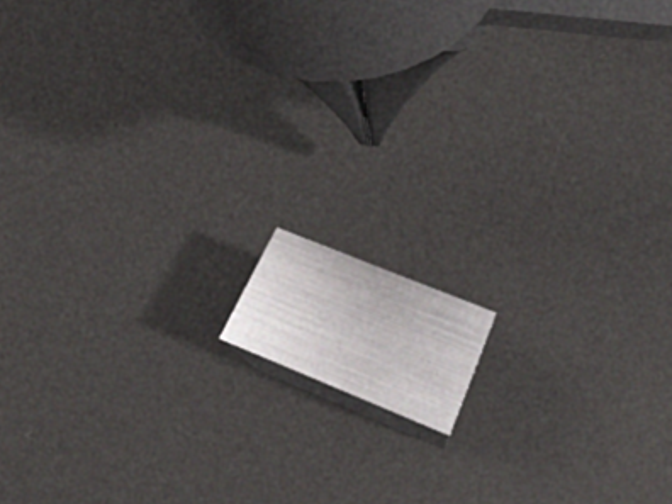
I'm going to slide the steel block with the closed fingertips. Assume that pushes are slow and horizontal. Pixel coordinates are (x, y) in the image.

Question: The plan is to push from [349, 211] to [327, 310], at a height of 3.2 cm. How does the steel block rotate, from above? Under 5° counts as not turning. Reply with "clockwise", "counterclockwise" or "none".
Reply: counterclockwise
